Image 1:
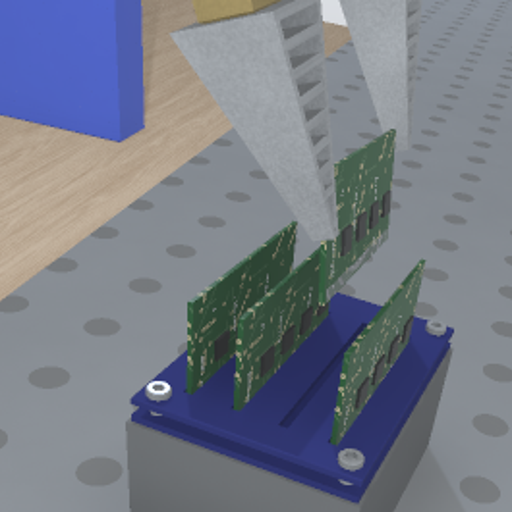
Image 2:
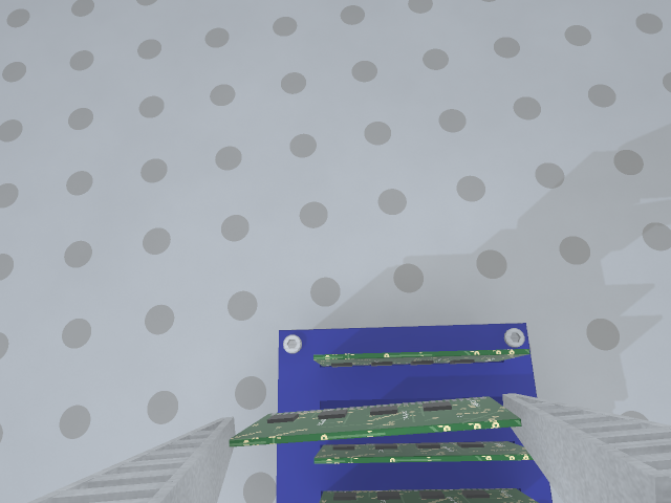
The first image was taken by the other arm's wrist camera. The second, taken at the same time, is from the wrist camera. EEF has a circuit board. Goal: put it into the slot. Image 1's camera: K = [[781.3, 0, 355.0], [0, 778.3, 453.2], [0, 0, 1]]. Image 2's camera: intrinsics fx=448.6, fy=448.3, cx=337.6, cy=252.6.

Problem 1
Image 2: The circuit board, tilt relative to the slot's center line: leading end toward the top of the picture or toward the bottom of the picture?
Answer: up

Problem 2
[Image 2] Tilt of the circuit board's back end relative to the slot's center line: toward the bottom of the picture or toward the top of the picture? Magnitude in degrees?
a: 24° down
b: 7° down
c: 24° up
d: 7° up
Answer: b

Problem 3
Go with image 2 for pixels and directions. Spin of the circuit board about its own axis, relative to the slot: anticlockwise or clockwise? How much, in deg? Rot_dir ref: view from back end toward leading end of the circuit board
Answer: 3° anticlockwise

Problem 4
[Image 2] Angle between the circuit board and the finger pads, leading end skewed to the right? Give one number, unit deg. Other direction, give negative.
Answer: +8

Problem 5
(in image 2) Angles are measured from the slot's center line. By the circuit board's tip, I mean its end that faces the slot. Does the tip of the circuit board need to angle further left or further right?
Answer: Further left

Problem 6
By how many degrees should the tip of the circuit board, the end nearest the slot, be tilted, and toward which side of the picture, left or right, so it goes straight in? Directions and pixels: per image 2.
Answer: 4° to the left

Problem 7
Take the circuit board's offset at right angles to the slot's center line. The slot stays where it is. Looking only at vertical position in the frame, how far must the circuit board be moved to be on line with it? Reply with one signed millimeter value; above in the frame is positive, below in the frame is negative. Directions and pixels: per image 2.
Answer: +0.9 mm

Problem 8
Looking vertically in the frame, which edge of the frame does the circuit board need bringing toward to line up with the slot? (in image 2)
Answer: The top edge

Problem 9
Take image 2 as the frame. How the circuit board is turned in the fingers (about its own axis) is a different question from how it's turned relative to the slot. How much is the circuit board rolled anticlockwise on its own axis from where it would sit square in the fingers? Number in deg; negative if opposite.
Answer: +1
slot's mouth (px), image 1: (329,369)
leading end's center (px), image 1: (357,268)
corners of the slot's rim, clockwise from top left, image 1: (362,322), (370,324), (287,428), (277,425)
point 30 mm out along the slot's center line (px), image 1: (342,281)
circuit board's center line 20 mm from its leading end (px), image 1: (361,200)
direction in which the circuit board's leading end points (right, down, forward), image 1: [-0.05, 0.85, 0.53]
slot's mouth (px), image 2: (413,402)
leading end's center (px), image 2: (376,407)
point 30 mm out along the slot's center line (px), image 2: (424,405)
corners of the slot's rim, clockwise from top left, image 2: (319,400), (508,396), (509,405), (320,409)
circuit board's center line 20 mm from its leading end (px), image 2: (372,421)
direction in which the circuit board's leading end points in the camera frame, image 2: [0.13, 0.17, 0.98]
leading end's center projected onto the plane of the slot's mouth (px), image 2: (373,405)
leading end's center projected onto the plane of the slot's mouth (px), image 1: (344,348)

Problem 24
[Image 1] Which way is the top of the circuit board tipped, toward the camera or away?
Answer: away
